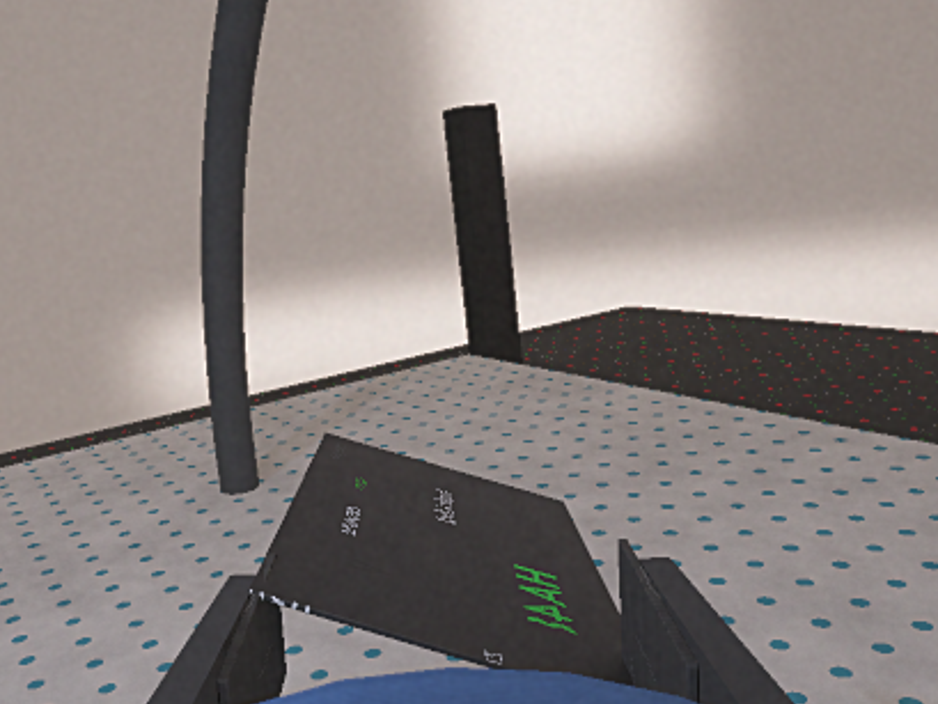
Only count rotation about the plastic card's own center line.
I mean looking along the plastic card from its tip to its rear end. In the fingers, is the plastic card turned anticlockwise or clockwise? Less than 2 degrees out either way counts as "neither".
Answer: anticlockwise
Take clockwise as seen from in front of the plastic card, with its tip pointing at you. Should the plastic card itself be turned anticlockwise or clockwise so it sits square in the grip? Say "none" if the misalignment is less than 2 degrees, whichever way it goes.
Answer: clockwise
